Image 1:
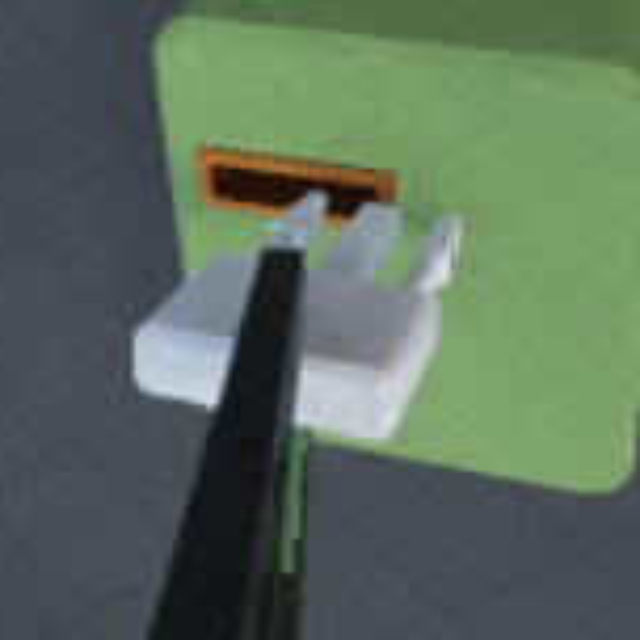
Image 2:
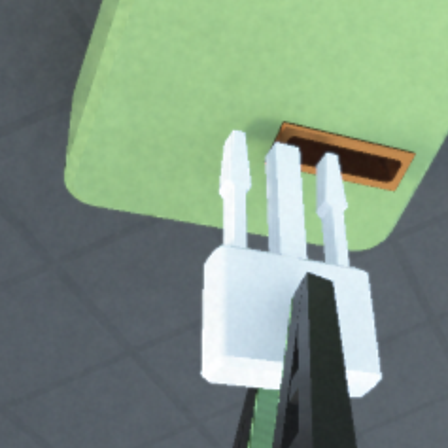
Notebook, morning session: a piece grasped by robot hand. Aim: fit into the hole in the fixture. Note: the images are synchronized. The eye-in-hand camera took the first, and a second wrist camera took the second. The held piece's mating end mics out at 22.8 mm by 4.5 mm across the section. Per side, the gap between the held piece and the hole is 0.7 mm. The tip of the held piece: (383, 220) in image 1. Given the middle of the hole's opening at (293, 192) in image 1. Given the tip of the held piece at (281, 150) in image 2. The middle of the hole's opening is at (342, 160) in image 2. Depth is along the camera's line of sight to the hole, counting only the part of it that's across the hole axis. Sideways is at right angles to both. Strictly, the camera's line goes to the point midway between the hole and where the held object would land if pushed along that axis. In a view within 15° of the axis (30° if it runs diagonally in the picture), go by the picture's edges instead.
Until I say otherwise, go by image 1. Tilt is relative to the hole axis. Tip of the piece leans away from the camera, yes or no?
Yes
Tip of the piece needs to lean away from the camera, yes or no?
No
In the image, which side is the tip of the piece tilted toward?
Right
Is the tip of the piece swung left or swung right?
It's swung right.
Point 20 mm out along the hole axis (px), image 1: (236, 290)
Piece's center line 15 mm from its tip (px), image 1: (348, 266)
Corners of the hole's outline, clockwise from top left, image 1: (208, 163), (379, 187), (380, 223), (212, 198)
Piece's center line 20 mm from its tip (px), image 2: (287, 244)
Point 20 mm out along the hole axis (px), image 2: (366, 231)
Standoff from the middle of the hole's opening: 2.1 mm
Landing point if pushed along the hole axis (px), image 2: (280, 143)
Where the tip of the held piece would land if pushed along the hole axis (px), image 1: (387, 210)
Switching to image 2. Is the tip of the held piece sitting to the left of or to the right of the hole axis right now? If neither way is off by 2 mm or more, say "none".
Left
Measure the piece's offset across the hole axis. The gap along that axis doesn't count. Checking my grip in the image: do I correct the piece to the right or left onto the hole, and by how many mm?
Right, 10.3 mm
